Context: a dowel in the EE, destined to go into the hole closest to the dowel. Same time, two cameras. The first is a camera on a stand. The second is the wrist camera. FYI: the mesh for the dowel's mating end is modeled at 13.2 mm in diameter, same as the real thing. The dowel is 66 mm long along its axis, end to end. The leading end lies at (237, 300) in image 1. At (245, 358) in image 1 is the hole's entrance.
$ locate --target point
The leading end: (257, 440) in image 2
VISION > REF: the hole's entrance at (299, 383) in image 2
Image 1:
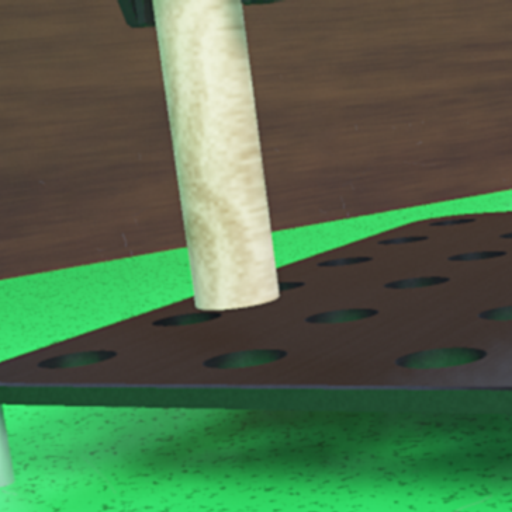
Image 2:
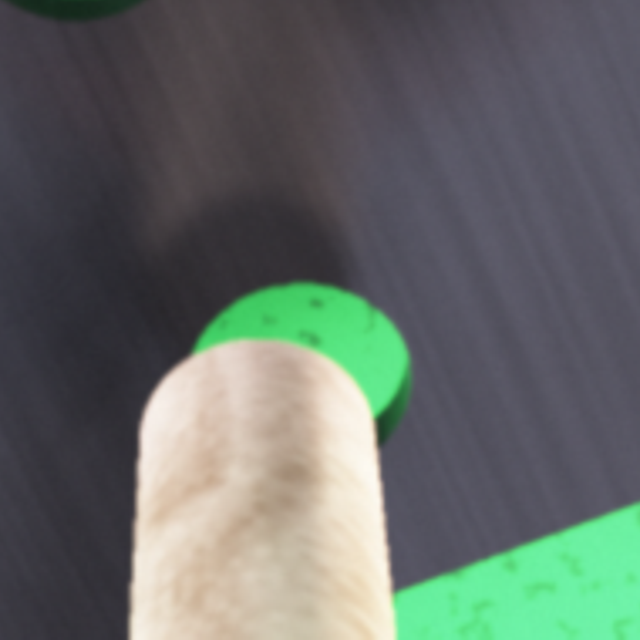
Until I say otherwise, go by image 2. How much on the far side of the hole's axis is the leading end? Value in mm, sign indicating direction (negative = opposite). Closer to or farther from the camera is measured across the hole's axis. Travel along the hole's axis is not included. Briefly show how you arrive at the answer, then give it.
Image 2: leading end at (257, 440), hole at (299, 383)
Image 1: leading end at (237, 300), hole at (245, 358)
Let g be the gap along the axis, d the offset away from image 2's camera, and s the offset to the right in image 2
s ≈ -2.6 mm
In image 2 it looks 3.0 mm out along the axis: 0.53 g + 0.85 d + 0.01 s = 3.0
In image 1 it looks 9.2 mm out along the axis: 0.98 g - 0.12 d - 0.15 s = 9.2
Solving: g = 8.8 mm, d = -1.9 mm
Final answer: -1.9
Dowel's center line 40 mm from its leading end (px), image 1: (202, 44)
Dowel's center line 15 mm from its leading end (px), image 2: (261, 607)
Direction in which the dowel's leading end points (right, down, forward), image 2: [-0.04, -0.33, 0.94]
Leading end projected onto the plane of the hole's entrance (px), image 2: (255, 358)
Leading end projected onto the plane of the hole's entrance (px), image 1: (244, 354)

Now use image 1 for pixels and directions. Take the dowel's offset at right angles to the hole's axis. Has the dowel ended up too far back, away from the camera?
Yes

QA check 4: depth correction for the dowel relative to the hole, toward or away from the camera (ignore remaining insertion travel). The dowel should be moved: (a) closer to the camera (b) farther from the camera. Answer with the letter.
a
